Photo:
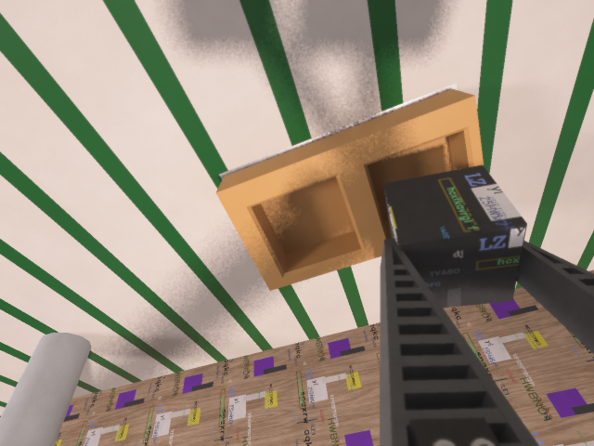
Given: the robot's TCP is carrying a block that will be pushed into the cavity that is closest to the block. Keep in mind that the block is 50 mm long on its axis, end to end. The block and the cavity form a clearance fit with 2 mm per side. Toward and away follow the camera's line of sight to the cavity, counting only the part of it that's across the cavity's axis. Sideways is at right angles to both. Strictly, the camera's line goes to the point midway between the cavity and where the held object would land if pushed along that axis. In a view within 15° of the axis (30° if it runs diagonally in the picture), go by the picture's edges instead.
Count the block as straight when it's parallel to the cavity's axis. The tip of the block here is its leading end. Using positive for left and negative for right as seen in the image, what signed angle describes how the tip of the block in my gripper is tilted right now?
-11°
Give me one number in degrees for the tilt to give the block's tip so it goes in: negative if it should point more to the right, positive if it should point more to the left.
+11°
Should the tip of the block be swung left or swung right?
It should be swung left.
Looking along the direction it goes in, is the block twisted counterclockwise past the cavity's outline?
No.
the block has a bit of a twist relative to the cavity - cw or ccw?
cw
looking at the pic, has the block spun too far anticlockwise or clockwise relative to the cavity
clockwise
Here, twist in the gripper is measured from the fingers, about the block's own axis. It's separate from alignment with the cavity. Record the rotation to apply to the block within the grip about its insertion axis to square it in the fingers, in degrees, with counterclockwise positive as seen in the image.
-17°
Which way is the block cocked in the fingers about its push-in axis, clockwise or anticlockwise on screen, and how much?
anticlockwise, 17°
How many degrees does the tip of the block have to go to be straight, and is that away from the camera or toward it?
4°, away from the camera
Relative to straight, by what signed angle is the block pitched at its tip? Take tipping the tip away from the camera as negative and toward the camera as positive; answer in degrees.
+4°
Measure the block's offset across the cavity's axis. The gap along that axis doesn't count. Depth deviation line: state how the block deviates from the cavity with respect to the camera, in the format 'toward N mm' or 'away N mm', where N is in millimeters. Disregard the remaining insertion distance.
away 9.1 mm
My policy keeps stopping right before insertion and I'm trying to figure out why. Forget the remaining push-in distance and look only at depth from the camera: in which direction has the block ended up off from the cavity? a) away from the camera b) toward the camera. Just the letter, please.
a
